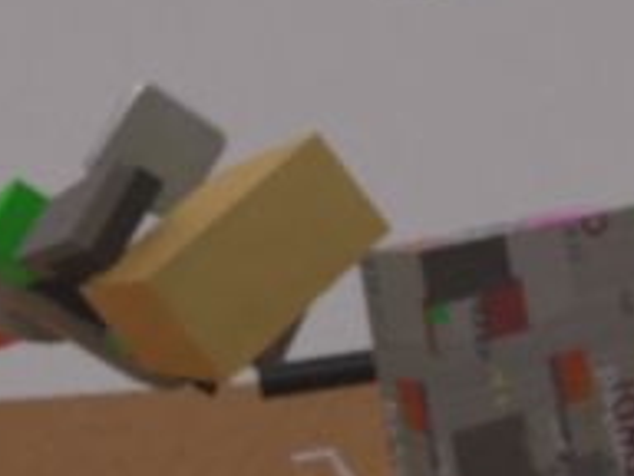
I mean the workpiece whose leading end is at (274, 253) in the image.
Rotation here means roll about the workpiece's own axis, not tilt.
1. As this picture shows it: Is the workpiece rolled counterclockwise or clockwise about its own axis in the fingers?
clockwise
